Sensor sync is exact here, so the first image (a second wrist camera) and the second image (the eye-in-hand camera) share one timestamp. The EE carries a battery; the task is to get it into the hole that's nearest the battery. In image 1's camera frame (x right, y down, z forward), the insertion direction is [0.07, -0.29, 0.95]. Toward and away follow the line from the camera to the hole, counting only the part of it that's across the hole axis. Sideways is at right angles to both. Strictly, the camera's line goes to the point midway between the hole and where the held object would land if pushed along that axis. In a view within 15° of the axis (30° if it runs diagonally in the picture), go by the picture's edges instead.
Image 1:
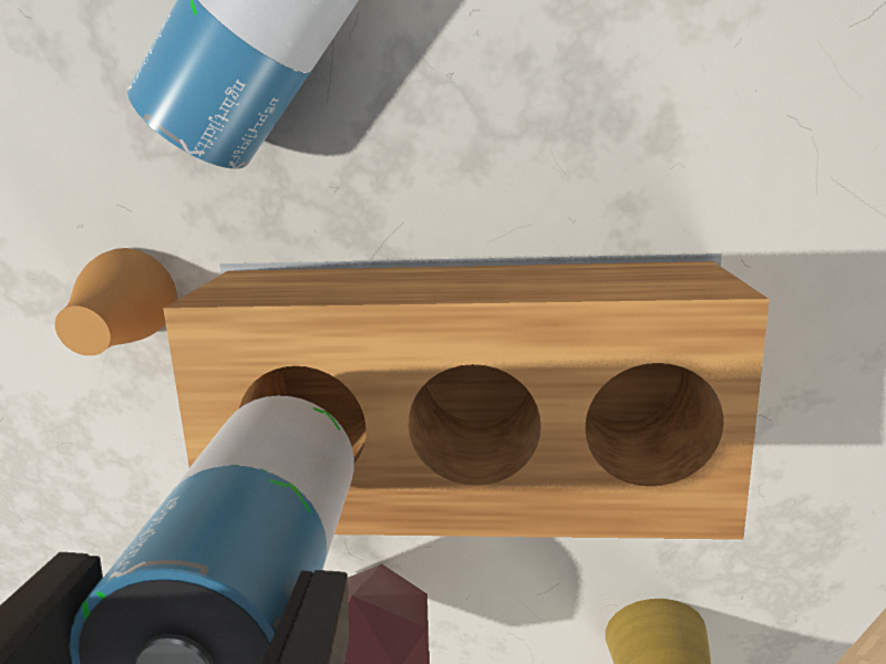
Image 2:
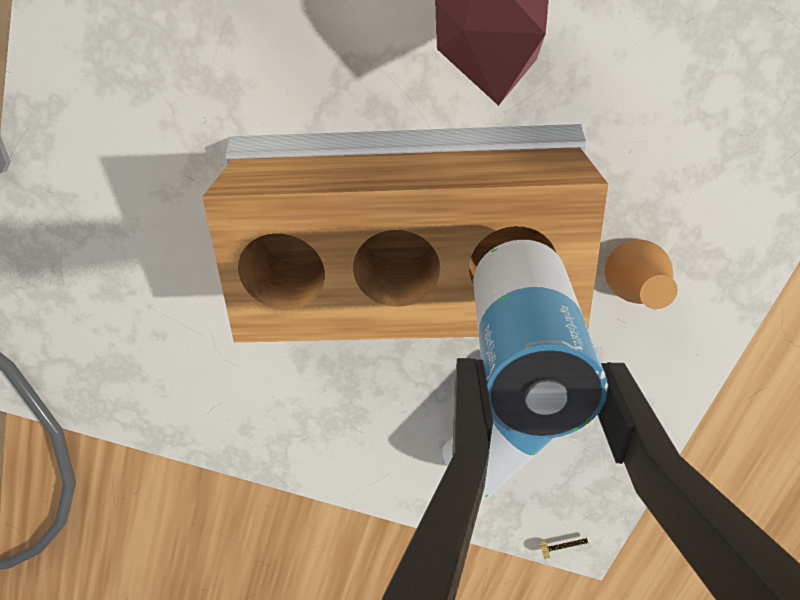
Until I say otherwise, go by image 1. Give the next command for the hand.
Shift the battery 0.6 mm left and 1.2 mm towards the camera. Then slide it straight in.
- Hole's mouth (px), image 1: (301, 426)
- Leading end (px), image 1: (286, 458)
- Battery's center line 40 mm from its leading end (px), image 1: (208, 605)
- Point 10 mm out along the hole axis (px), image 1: (287, 449)
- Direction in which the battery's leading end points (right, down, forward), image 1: [0.03, -0.29, 0.96]
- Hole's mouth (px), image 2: (513, 266)
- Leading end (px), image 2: (519, 280)
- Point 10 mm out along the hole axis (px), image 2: (518, 282)
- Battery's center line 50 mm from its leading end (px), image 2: (545, 395)
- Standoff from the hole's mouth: 10.9 mm
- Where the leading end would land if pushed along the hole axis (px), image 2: (513, 262)
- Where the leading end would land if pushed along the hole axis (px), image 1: (301, 432)
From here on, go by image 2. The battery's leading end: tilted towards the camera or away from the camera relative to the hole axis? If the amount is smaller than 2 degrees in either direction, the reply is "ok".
ok
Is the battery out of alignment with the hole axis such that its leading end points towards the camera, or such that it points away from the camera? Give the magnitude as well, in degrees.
Away, 1 degree
